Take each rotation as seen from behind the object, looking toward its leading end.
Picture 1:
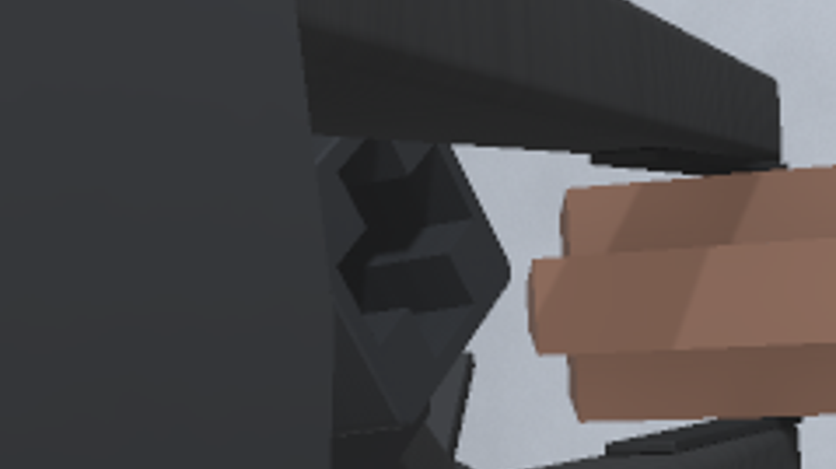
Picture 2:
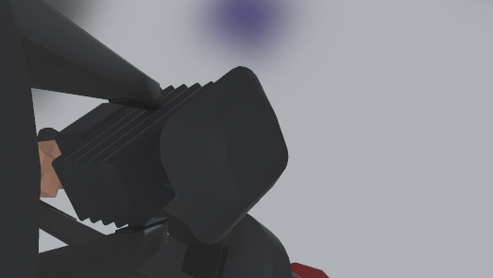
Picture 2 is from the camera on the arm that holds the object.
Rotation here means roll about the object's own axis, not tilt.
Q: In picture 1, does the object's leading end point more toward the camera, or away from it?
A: Toward
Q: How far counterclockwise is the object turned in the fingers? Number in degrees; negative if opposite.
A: 29
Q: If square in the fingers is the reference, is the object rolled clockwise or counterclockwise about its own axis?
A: Counterclockwise
